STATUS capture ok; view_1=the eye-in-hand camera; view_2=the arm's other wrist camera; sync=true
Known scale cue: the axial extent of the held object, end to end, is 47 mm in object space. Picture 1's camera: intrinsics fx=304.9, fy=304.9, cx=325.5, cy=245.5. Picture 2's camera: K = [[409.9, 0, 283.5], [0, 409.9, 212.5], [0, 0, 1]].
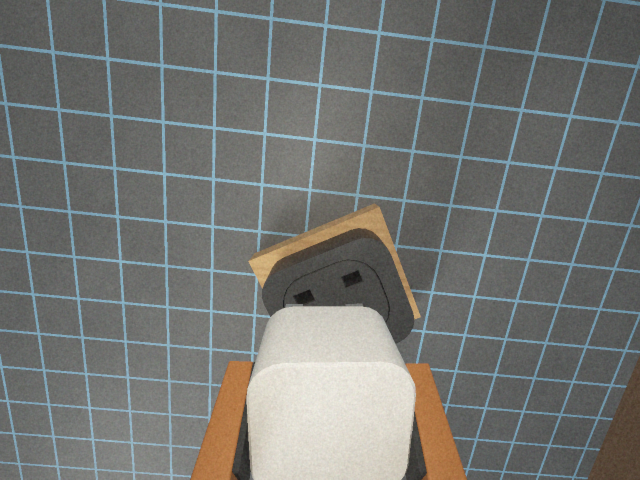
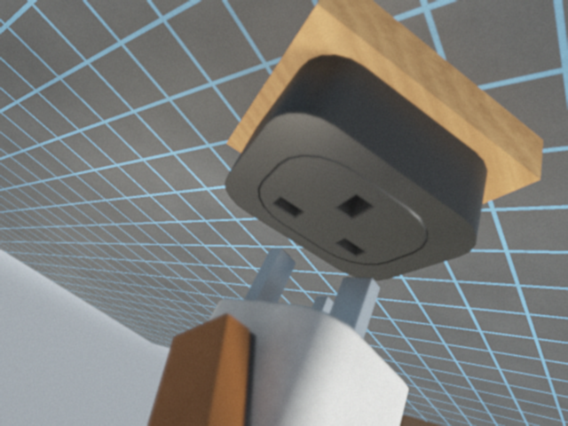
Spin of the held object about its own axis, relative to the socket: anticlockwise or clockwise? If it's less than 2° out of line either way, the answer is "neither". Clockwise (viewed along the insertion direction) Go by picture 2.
Clockwise
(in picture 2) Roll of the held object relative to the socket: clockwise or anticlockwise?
Clockwise
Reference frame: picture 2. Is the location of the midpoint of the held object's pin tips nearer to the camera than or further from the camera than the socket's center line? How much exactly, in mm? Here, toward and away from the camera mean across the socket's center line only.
Further, 2.7 mm
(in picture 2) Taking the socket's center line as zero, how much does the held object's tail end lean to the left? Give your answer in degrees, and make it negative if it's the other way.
2
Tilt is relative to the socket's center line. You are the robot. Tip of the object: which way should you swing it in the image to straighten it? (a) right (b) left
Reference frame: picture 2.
b
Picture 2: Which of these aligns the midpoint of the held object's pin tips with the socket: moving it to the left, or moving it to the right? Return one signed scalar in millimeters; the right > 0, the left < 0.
-5.2
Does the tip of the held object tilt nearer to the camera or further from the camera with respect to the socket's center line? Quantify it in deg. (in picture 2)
Further, 1°
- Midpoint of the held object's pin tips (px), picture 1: [323, 331]
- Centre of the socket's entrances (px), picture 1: [336, 307]
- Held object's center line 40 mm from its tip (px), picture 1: [329, 411]
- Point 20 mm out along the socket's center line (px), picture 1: [339, 332]
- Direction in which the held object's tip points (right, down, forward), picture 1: [-0.04, -0.24, 0.97]
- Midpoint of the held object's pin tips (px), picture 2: [336, 280]
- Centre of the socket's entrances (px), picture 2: [337, 217]
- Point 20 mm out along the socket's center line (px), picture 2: [312, 282]
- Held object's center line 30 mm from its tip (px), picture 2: [289, 399]
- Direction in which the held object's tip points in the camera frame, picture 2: [0.40, -0.76, 0.51]
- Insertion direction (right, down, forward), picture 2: [0.37, -0.78, 0.50]
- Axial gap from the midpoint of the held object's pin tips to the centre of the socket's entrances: 15.8 mm
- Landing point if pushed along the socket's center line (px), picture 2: [354, 229]
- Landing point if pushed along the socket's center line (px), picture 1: [323, 312]
